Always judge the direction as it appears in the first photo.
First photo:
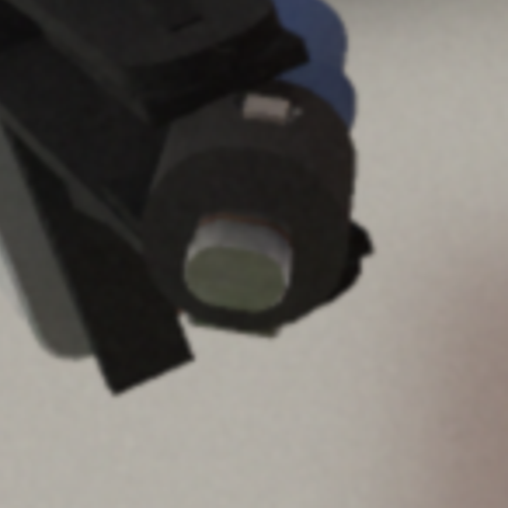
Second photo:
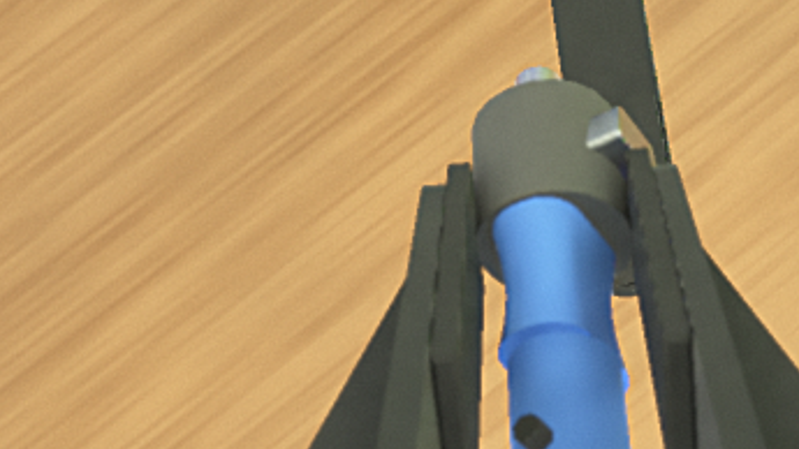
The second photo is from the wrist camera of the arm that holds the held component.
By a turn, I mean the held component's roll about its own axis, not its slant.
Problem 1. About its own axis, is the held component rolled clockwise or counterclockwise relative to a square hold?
clockwise
